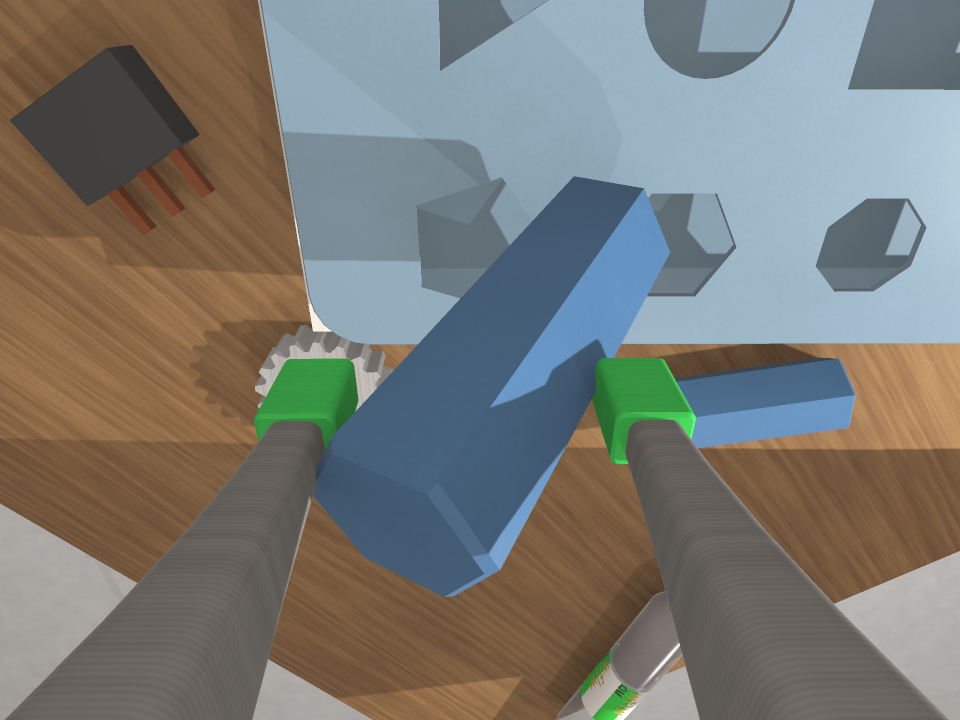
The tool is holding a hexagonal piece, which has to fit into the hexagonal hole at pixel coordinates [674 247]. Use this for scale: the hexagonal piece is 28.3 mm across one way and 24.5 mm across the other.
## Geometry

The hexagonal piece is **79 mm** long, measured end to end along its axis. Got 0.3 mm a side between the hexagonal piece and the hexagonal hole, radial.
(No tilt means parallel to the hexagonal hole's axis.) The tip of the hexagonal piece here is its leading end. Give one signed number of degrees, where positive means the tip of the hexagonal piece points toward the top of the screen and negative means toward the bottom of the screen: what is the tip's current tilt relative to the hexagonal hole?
9.5

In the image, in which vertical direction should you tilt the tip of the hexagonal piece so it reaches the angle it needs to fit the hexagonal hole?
Down

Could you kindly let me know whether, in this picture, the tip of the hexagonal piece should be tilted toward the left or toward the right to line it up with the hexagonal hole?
The tip should be tilted toward the left.

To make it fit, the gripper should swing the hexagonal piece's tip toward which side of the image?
Left

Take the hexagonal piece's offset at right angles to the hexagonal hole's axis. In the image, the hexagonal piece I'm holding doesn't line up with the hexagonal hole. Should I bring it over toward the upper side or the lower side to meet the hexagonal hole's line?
lower

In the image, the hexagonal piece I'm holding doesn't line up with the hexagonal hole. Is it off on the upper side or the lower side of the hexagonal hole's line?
upper

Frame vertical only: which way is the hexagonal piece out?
Toward the top

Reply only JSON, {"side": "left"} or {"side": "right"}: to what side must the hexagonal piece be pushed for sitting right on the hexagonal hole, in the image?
{"side": "right"}

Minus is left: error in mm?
-19.2 mm
